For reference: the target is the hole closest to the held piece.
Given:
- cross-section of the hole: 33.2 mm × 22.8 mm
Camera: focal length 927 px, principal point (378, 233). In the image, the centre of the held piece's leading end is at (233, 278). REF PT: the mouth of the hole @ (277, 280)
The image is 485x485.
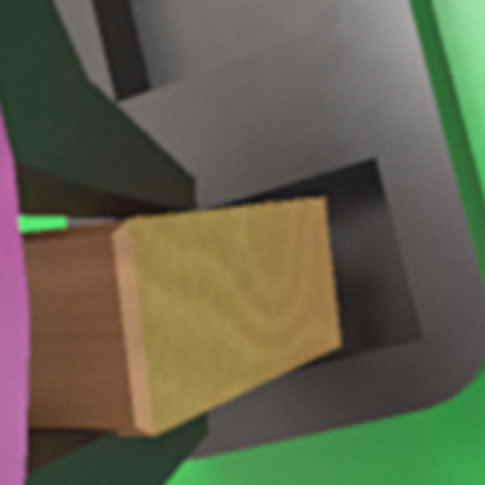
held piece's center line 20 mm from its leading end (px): (135, 303)
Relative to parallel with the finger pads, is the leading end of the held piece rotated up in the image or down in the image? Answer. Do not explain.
up
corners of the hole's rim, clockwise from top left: (145, 227), (376, 156), (423, 339), (185, 396)
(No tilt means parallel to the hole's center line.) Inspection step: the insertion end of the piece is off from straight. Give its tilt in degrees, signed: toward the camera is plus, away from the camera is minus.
3.8°
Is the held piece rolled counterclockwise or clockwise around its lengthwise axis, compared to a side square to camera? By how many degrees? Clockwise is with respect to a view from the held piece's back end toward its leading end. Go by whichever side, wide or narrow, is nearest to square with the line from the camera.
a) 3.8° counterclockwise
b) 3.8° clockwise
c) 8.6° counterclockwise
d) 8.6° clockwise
d
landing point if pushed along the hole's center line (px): (245, 277)
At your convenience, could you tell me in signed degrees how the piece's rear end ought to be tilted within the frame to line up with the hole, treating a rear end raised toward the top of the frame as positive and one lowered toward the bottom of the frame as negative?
+3.8°
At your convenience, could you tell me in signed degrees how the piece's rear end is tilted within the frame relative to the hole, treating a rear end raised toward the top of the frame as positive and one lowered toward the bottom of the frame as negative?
-3.8°
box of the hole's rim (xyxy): [145, 156, 423, 396]
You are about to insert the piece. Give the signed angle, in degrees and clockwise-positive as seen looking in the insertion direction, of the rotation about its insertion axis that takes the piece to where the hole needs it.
-10.2°
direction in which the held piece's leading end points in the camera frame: [0.36, -0.08, 0.93]
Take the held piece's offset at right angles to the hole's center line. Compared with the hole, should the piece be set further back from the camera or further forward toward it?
Further forward
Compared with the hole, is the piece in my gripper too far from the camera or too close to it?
It's too far from the camera.
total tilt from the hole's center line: 5.3°
